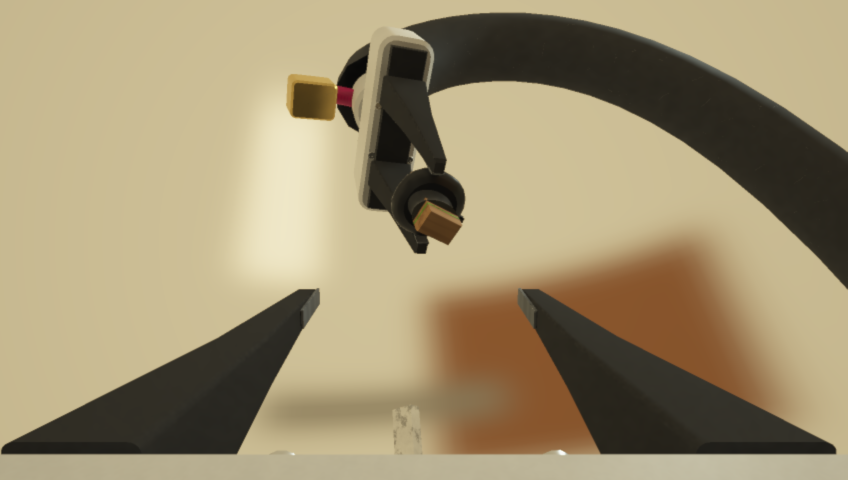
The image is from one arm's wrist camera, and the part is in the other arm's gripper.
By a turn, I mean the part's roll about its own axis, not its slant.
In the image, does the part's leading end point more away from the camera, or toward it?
toward
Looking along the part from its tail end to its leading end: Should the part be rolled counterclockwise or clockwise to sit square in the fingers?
clockwise
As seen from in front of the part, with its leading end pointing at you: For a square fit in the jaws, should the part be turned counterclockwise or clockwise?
counterclockwise
